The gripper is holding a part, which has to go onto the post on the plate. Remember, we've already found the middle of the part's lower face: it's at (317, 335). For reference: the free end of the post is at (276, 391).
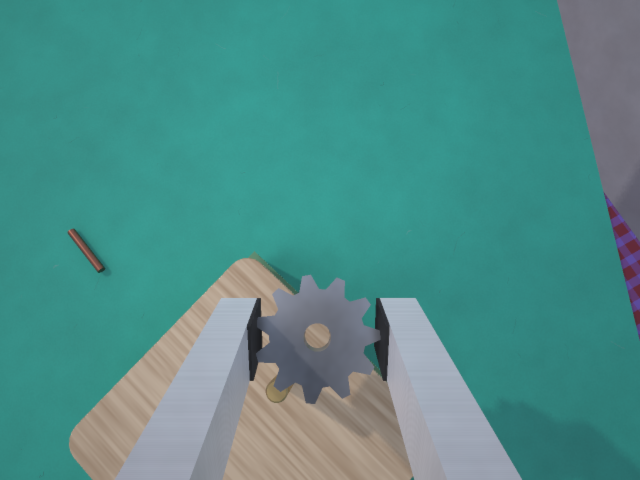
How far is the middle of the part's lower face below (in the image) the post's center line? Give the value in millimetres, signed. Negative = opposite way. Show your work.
Leading end at (317, 335), post at (276, 391)
Gap along the axis ≈ 7.7 mm
Pushed straight on, it lands at (318, 334)
Its miss has a component of 57.3 px up in the image
Scale that way ≈ 3.35 px/mm
Offset = 57.3 / 3.35 = 17.1 mm
Answer: -17.1

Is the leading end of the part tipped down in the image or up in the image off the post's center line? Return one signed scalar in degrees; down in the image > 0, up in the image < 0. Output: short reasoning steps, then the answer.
Leading end at (317, 335)
10 mm back along its center line: (317, 336)
If it were straight, that would be at (316, 336)
The difference has a component of 0.4 px down in the image
At about 3.79 px/mm, that's 0.4 / 3.79 = 0.1 mm
Its back end leans asin(0.1 / 10) = 1° that way, so its leading end points up in the image
Answer: -1

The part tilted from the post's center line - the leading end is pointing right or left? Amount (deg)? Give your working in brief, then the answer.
Leading end at (317, 335)
10 mm back along its center line: (317, 336)
If it were straight, that would be at (316, 336)
The difference has a component of 1.1 px right
At about 3.68 px/mm, that's 1.1 / 3.68 = 0.3 mm
Its back end leans asin(0.3 / 10) = 2° that way, so its leading end points left
Answer: 2° left
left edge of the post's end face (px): (266, 391)
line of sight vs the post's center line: 12°
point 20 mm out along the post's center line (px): (266, 404)
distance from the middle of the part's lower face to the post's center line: 21.4 mm
